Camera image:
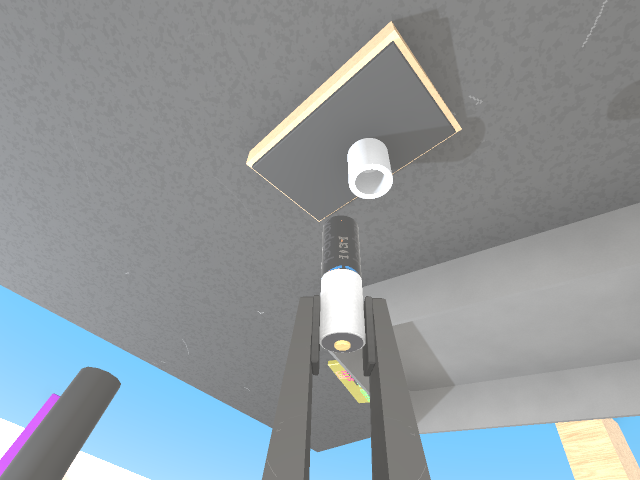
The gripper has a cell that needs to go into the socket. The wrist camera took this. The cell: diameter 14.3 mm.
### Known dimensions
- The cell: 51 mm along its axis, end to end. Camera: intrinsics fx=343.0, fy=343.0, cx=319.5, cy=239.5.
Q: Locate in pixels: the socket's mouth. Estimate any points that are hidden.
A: (370, 182)
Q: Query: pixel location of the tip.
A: (340, 227)
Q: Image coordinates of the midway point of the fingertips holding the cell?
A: (341, 305)
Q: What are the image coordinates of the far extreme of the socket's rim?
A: (370, 194)
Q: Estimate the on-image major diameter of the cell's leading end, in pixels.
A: 35 px
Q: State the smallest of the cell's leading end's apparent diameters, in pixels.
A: 25 px
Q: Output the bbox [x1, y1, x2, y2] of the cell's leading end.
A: [322, 214, 358, 239]
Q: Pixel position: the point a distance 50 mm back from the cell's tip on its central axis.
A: (342, 343)
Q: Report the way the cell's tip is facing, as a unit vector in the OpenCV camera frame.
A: [0.03, -0.73, 0.68]
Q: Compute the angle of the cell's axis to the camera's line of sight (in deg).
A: 45 degrees
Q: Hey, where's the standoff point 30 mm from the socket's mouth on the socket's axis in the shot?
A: (375, 224)
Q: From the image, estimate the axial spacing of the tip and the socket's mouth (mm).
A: 41.0 mm
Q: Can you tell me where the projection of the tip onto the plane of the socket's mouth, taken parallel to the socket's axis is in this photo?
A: (339, 167)
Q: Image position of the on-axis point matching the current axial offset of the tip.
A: (377, 242)
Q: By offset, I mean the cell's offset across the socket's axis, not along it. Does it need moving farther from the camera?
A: Yes.
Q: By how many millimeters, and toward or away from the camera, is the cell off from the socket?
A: 10.2 mm toward the camera.
